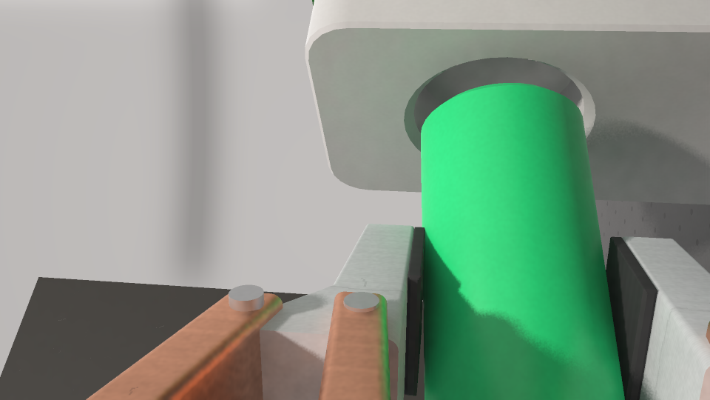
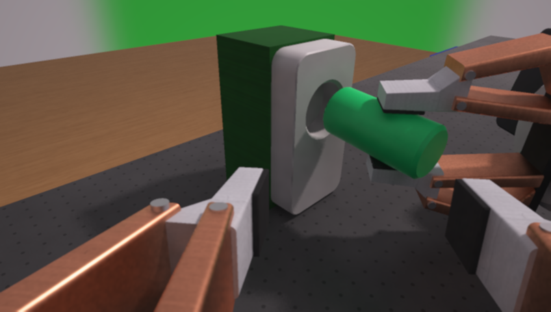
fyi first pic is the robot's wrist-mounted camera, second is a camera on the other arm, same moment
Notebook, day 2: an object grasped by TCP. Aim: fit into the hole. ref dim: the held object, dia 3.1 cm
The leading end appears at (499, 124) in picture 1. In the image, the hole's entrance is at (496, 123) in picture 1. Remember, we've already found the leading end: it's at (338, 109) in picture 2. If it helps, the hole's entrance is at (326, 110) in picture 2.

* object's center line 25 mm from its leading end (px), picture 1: (508, 241)
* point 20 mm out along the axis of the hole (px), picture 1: (497, 205)
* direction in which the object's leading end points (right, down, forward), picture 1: [0.03, -0.90, 0.44]
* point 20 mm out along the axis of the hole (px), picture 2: (352, 119)
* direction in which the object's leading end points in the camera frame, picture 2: [-0.63, -0.44, 0.64]
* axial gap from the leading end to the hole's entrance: 5.1 mm
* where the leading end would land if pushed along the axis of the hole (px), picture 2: (332, 107)
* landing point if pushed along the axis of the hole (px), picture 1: (499, 104)

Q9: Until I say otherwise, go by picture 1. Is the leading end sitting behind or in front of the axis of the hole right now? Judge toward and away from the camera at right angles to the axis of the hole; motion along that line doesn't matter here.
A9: in front

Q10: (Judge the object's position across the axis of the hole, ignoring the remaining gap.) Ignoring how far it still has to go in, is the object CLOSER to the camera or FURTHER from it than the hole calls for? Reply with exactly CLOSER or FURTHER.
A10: CLOSER

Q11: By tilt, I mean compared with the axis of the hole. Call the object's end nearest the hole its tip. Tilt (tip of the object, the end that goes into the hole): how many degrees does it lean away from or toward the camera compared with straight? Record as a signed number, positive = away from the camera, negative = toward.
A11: -6°

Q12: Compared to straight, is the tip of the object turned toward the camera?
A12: Yes

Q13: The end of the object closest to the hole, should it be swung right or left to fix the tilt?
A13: It should be swung right.

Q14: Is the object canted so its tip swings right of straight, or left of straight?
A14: Left

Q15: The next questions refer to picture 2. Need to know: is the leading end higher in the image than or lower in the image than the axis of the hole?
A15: higher

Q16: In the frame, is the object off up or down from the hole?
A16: up

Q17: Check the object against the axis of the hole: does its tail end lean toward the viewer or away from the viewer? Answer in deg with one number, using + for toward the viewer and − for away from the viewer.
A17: 3

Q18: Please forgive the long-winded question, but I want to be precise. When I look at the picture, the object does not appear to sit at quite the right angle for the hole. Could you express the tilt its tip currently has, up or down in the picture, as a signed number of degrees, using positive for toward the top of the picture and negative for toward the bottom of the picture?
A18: +6°

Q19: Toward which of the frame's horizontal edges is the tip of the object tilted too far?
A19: Toward the top edge

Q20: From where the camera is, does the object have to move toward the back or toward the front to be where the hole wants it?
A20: front

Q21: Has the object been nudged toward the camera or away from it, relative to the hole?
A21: Away from it
